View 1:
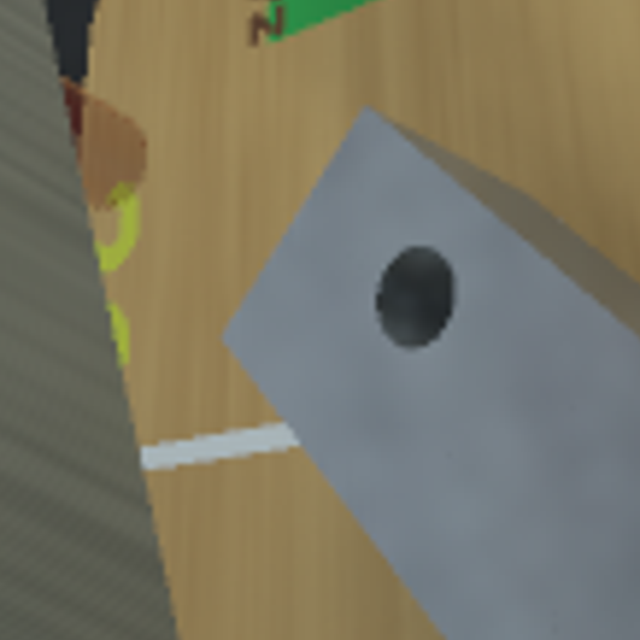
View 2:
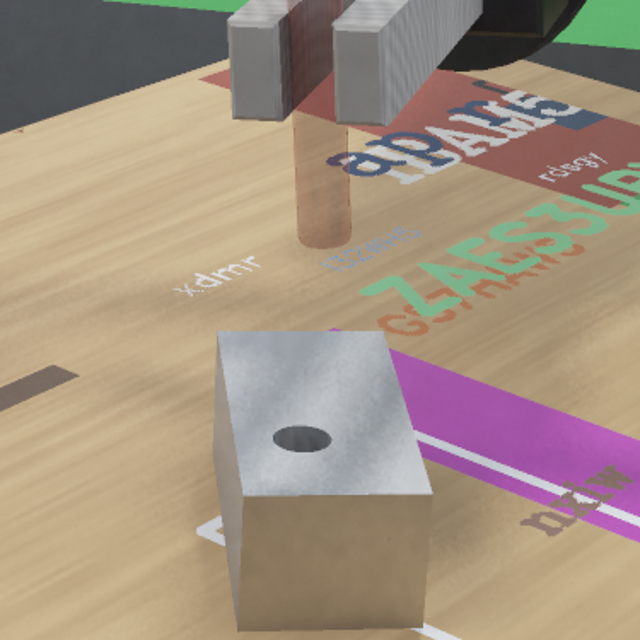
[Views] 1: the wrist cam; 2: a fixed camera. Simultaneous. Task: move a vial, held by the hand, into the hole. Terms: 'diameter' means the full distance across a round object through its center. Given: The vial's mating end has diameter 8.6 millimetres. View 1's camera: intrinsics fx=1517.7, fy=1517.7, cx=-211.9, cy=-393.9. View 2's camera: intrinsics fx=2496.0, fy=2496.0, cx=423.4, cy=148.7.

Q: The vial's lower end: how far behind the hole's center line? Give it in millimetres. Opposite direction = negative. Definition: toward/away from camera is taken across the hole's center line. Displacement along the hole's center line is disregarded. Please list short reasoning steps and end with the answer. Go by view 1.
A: View 1: tip at (116, 166), hole at (415, 296)
View 2: tip at (324, 240), hole at (302, 439)
Let g be the gap along the axis, d the offset away from view 1's camera, and s the offset downward in view 1
s ≈ 1.9 mm
In view 1 it looks 26.0 mm out along the axis: 0.73 g + 0.69 d - 0.01 s = 26.0
In view 2 it looks 31.6 mm out along the axis: 0.89 g - 0.42 d + 0.17 s = 31.6
Solving: g = 35.3 mm, d = 0.4 mm
Answer: 0.4
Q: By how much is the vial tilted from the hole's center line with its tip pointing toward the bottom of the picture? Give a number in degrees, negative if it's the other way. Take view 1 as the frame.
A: 4
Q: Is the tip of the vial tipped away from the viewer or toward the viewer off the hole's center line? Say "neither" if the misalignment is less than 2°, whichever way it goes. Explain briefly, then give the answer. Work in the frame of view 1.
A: Tip at (116, 166)
10 mm back along its center line: (36, 117)
If it were straight, that would be at (29, 121)
The difference has a component of 4.3 px toward the viewer
At about 5.87 px/mm, that's 4.3 / 5.87 = 0.7 mm
Its back end leans asin(0.7 / 10) = 4° that way, so its tip points away from the viewer
Answer: Away
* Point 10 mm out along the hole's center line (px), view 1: (337, 256)
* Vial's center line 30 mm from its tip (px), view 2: (317, 59)
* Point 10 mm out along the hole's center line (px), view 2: (305, 384)
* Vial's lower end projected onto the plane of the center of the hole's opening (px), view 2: (314, 438)
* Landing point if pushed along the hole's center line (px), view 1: (404, 313)
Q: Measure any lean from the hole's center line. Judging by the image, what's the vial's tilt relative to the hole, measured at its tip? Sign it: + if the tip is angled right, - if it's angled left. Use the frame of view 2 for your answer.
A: 5°
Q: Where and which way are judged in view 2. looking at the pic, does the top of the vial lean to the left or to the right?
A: left
